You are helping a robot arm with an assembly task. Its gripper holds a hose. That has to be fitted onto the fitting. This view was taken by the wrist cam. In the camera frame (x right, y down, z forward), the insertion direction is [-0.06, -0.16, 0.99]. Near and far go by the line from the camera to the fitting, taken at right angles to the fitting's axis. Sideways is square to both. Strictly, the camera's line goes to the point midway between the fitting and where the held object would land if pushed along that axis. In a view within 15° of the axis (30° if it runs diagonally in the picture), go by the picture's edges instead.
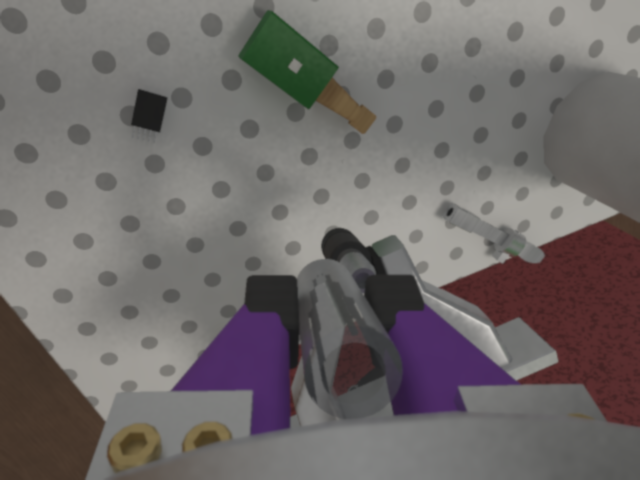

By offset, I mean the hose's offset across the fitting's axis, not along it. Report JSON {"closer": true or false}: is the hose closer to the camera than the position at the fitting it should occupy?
{"closer": true}
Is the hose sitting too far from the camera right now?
No
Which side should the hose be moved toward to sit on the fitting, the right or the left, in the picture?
right
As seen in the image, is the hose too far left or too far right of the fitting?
Too far left
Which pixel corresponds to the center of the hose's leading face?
(324, 287)
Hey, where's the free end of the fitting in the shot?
(363, 280)
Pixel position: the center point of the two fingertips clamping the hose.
(330, 295)
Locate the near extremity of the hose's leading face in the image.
(310, 261)
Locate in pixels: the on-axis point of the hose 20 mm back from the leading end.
(334, 315)
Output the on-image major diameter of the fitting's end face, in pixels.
26
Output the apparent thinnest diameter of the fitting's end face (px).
25
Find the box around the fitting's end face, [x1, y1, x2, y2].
[350, 267, 376, 293]
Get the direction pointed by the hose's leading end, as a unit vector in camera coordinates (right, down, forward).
[-0.06, -0.16, 0.99]
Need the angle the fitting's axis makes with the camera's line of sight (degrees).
18
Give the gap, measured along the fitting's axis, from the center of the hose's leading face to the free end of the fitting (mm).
10
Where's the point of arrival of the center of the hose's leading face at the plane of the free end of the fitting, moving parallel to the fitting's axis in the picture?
(320, 277)
